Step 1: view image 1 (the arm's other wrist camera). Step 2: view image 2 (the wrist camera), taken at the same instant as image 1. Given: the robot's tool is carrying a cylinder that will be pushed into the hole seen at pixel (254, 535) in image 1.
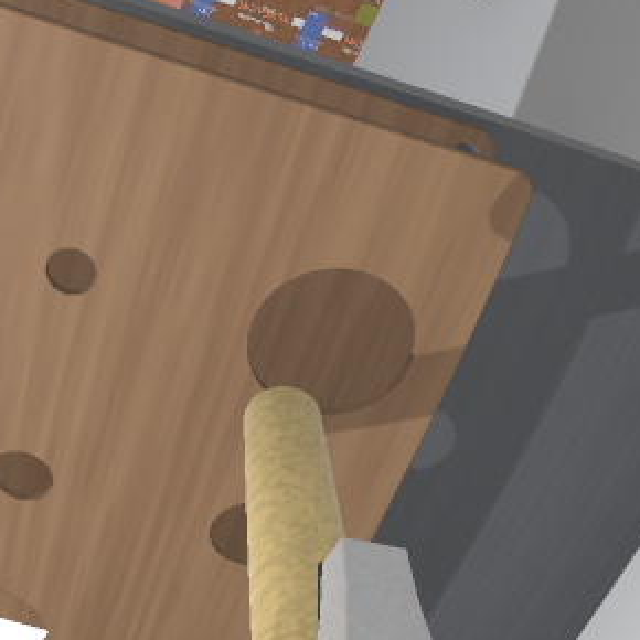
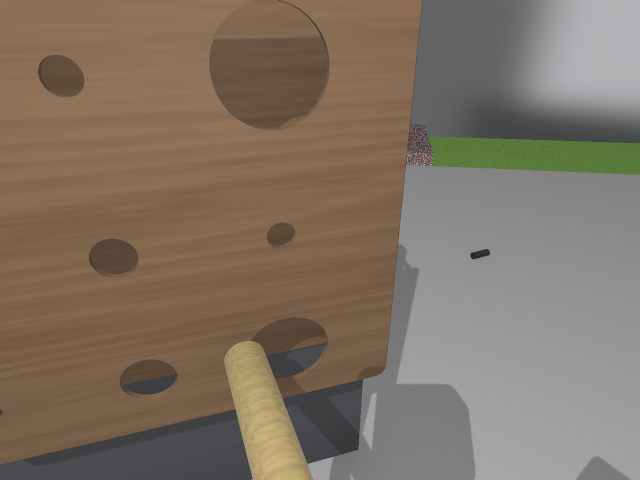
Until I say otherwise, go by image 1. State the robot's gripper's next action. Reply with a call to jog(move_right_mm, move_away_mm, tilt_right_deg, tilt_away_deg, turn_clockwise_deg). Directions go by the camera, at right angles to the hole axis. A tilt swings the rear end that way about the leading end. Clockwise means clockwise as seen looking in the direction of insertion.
jog(-6.5, 29.4, 0, 5, 0)
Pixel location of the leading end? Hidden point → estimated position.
(282, 415)
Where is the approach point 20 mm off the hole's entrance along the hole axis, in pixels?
(258, 609)
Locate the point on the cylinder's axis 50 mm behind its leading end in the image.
(304, 608)
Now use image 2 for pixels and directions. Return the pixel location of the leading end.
(243, 354)
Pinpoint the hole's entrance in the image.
(149, 379)
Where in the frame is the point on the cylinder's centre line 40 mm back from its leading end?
(277, 461)
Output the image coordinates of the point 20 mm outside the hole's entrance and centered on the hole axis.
(143, 434)
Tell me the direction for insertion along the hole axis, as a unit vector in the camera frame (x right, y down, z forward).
[-0.28, -0.46, 0.84]
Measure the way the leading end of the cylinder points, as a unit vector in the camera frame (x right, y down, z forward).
[-0.36, -0.42, 0.83]
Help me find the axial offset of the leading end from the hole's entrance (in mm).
1.8 mm
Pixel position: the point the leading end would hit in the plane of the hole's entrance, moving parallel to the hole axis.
(242, 350)
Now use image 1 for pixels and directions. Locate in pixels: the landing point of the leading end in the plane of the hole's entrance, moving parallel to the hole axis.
(281, 409)
